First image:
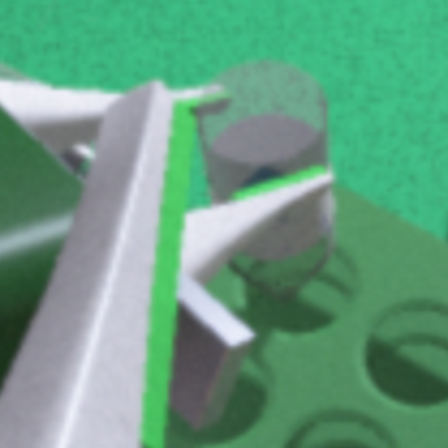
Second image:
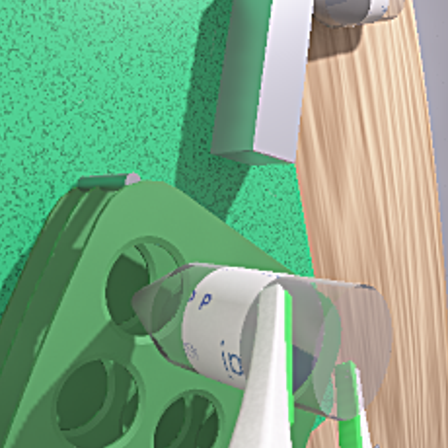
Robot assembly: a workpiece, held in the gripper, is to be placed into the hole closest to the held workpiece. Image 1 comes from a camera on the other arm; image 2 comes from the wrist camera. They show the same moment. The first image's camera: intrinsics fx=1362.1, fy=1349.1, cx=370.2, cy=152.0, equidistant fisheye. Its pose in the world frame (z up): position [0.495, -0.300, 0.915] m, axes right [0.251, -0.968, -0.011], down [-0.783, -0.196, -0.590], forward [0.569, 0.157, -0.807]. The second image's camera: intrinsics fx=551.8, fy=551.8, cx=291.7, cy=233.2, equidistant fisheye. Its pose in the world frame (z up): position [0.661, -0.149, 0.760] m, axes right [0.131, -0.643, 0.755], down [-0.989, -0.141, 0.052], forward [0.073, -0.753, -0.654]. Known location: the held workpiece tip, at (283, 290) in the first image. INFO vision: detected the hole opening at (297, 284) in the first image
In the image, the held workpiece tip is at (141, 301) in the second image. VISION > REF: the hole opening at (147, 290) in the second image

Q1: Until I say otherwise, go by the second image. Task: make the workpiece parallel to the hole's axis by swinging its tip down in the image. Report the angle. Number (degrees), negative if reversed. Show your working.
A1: Tip at (141, 301)
50 mm back along its center line: (275, 335)
If it were straight, that would be at (275, 335)
The difference has a component of 0.1 px down in the image
At about 4.77 px/mm, that's 0.1 / 4.77 = 0.0 mm
Its rear end leans asin(0.0 / 50) = 0° that way
Answer: 0
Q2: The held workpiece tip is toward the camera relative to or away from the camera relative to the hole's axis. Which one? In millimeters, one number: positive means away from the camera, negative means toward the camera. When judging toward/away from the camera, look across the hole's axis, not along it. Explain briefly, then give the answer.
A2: The second image: tip at (141, 301), hole at (147, 290)
The first image: tip at (283, 290), hole at (297, 284)
Let g be the gap along the axis, d the offset away from the second image's camera, and s the offset downward in the second image
s ≈ 3.4 mm
In the second image it looks -1.1 mm out along the axis: 0.58 g + 0.82 d - 0.02 s = -1.1
In the first image it looks -1.1 mm out along the axis: 0.51 g - 0.42 d - 0.75 s = -1.1
Solving: g = 1.1 mm, d = -2.1 mm
Answer: -2.1
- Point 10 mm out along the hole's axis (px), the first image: (295, 263)
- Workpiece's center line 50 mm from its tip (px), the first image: (268, 170)
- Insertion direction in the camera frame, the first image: [0.01, 0.59, 0.81]
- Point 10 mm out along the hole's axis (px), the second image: (169, 295)
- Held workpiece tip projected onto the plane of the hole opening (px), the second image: (139, 301)
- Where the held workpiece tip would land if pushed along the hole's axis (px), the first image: (284, 292)
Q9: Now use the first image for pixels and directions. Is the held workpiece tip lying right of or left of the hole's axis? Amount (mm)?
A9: Left, 3.5 mm
